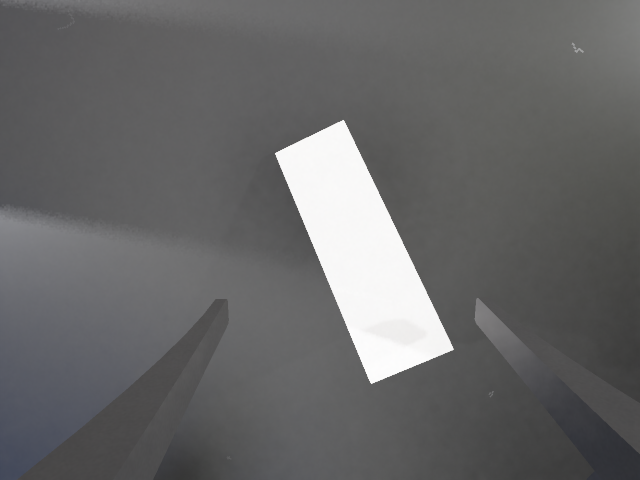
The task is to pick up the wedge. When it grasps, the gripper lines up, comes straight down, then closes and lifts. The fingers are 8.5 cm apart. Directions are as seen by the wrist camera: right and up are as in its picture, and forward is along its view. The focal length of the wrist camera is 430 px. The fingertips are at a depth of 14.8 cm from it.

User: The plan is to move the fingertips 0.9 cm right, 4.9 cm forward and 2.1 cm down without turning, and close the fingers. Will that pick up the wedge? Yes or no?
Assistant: No

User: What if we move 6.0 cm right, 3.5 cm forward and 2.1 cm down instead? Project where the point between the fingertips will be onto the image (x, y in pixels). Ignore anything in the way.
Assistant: [487, 345]

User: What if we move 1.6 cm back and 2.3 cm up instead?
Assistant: [355, 241]

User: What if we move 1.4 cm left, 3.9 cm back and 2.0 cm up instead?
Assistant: [306, 257]
